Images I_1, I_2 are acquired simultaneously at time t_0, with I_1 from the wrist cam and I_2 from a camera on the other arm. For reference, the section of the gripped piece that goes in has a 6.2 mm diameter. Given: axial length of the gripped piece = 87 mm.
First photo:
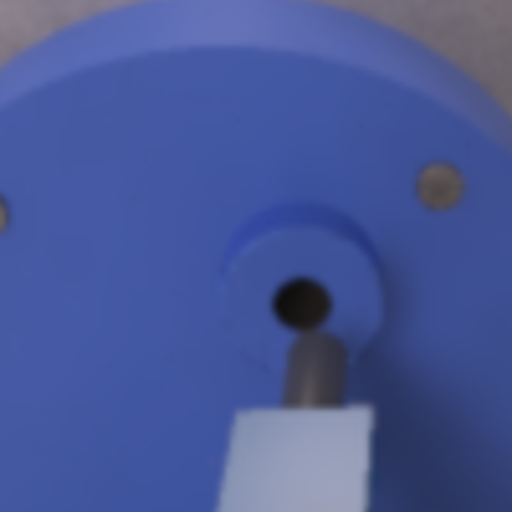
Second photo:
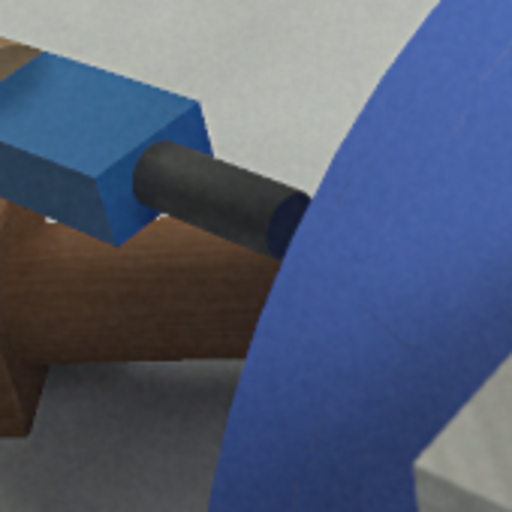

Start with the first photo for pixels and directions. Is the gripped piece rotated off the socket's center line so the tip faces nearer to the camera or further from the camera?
Nearer
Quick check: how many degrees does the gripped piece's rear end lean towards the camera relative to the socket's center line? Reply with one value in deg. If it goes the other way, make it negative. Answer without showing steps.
-5
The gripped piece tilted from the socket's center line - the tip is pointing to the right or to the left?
Right
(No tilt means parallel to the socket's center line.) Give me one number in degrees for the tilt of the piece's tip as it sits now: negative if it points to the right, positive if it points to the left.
-5°
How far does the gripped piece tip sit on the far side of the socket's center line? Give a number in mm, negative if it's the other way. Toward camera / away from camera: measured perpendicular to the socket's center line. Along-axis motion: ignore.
2
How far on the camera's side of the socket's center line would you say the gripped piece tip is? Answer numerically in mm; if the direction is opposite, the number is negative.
-2
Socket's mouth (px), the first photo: (302, 304)
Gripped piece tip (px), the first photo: (317, 354)
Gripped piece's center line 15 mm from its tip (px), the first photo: (308, 434)
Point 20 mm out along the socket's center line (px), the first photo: (304, 388)
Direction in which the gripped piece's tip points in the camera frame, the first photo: [-0.01, -0.52, 0.85]
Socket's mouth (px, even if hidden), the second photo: (387, 235)
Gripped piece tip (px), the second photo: (292, 227)
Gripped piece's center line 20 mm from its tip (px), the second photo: (133, 164)
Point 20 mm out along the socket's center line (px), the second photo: (196, 162)
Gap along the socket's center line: 9 mm
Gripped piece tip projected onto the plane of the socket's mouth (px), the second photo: (379, 261)
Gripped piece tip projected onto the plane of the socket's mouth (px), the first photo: (316, 318)
